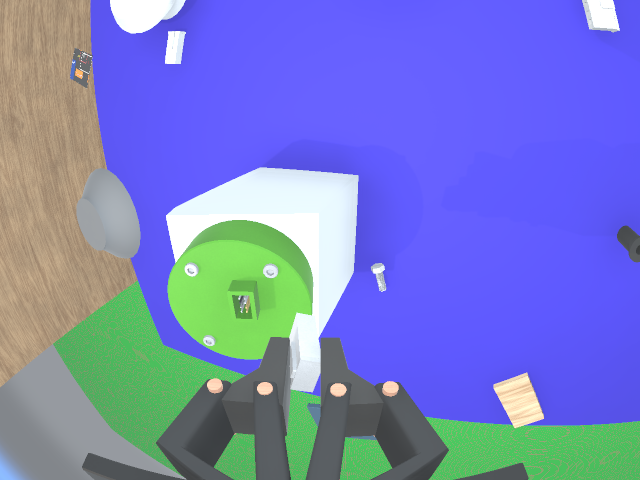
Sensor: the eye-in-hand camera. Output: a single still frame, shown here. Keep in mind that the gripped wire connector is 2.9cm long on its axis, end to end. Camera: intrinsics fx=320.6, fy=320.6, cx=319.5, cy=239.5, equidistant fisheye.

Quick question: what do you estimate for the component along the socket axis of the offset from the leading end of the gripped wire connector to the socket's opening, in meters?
0.012 m

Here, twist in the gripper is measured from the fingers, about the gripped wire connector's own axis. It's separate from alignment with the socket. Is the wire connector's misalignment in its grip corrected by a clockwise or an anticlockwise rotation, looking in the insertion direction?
Anticlockwise

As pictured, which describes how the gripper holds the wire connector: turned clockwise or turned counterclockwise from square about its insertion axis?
It's held turned clockwise from square.

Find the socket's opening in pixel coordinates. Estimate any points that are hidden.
[242, 307]

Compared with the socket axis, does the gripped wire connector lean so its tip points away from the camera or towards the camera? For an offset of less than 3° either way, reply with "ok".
away

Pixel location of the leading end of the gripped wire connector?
[301, 326]

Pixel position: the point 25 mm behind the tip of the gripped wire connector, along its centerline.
[305, 367]

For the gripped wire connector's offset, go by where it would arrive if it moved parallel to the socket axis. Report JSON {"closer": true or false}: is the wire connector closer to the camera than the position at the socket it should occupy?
{"closer": true}

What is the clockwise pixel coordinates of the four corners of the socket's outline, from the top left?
[231, 295], [249, 295], [252, 319], [236, 318]

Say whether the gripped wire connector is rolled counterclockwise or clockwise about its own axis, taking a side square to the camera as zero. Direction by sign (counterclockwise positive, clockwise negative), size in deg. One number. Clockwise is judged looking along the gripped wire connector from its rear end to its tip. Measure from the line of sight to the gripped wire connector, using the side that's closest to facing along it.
-19

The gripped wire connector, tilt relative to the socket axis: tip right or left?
left

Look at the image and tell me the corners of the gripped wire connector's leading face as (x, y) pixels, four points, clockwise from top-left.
[296, 312], [314, 315], [306, 340], [289, 337]

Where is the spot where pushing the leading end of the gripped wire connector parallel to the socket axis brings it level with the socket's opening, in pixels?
[302, 308]

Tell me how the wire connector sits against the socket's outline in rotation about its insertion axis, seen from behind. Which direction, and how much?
Clockwise, 16 degrees

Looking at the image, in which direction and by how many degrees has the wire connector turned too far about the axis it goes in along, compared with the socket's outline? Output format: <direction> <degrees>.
clockwise 16

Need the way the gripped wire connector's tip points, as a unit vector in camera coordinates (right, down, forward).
[-0.11, -0.34, 0.93]
